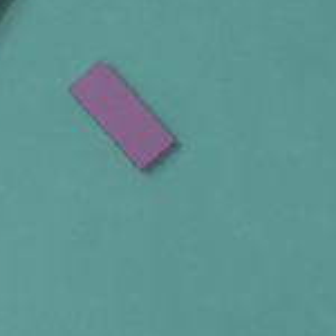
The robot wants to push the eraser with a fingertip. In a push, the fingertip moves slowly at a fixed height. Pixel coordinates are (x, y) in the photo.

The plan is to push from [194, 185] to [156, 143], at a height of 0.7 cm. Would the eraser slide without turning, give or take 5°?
Yes
